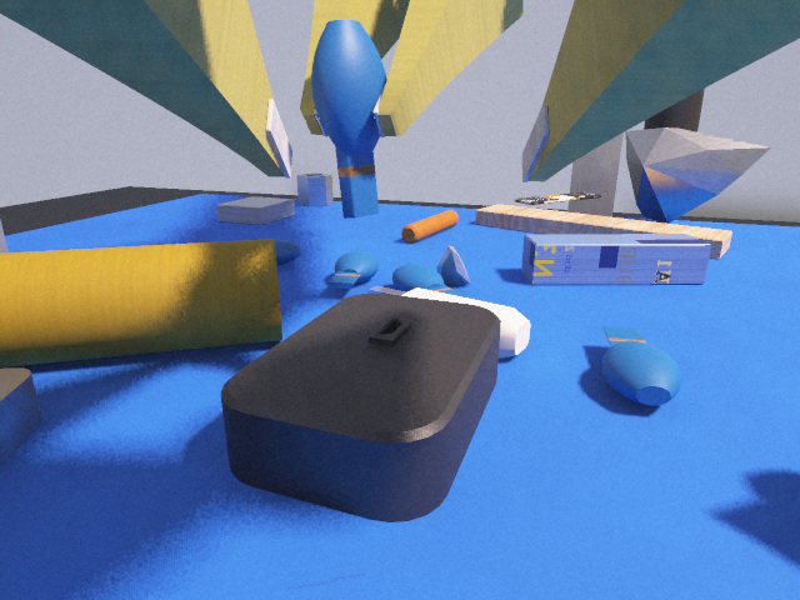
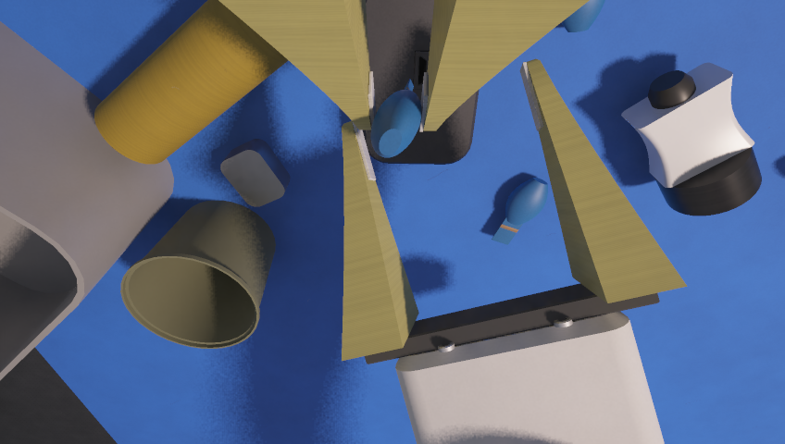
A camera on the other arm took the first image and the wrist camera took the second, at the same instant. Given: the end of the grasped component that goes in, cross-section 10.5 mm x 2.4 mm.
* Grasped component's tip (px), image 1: (364, 215)
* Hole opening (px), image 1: (391, 326)
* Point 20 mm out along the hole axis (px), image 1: (391, 248)
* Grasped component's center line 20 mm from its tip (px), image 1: (354, 127)
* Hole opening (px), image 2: (422, 71)
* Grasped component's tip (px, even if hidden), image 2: (405, 93)
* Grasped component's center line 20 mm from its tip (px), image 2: (399, 113)
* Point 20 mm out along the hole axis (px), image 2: (424, 87)
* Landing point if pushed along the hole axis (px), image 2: (404, 71)
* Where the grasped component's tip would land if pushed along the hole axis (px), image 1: (366, 323)

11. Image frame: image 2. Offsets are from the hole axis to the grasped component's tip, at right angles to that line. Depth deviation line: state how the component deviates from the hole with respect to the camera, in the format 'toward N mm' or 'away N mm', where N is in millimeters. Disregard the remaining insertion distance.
toward 0.9 mm

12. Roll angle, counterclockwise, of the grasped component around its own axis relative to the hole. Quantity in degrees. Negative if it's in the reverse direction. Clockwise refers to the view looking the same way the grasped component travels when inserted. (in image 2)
-27

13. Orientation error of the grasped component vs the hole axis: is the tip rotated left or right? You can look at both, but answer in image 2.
Right

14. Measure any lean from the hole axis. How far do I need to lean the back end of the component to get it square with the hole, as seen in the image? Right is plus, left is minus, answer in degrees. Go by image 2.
6°

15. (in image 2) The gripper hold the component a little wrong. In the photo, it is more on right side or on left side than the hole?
Left side

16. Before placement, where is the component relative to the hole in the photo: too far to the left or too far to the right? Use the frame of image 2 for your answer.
It's too far to the left.
